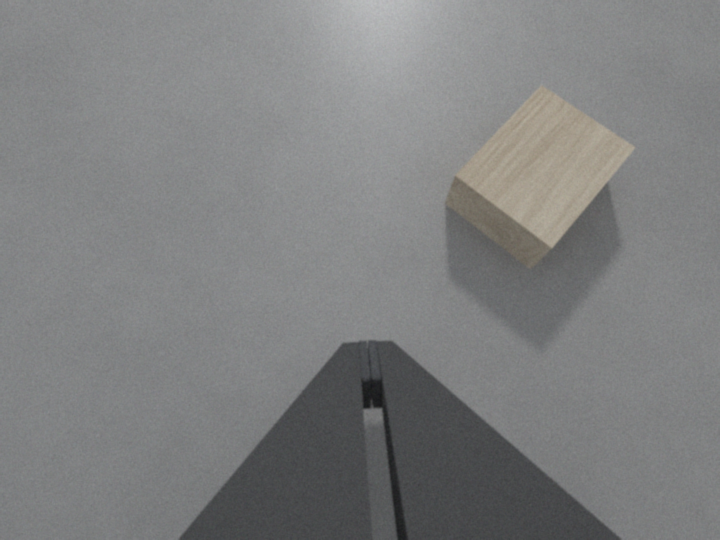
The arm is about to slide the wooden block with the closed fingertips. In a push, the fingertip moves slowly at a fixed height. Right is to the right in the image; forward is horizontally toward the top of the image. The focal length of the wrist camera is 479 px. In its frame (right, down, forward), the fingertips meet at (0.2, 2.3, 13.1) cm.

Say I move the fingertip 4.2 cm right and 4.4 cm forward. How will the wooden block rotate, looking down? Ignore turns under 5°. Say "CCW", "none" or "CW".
none

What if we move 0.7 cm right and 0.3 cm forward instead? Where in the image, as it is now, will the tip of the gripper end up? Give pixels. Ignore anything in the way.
(393, 343)
